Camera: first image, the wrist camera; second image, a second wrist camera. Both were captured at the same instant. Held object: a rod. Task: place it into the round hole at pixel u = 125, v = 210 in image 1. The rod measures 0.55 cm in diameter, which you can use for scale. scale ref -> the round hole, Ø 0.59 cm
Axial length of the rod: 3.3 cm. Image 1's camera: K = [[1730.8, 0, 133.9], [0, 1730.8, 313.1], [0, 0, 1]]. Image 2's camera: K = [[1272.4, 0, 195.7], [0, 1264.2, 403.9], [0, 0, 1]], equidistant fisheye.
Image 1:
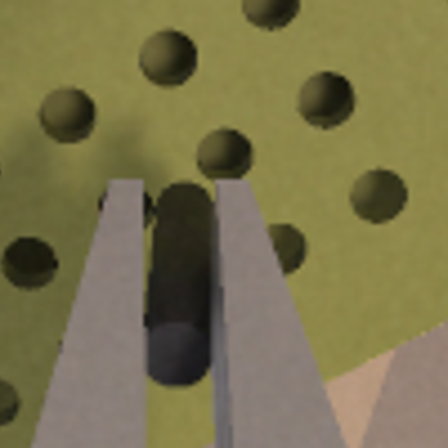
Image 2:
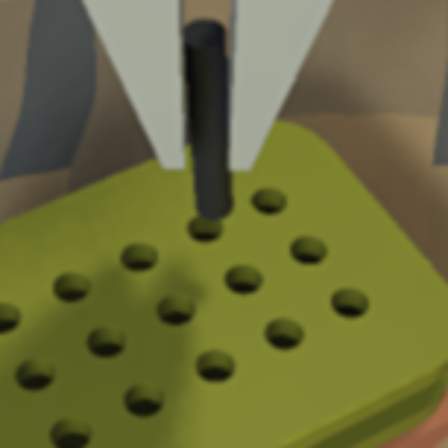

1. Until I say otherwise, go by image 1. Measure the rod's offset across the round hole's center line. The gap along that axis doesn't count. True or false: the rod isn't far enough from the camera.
True

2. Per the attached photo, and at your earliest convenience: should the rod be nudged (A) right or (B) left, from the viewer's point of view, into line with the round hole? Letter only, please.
B

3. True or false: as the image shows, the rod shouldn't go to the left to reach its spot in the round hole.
False

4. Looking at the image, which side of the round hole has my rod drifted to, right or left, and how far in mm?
Right, 5.8 mm

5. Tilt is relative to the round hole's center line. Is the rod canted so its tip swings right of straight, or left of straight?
Right

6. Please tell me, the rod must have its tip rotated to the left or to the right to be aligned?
To the left.

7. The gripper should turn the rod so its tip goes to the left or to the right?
So the tip goes to the left.
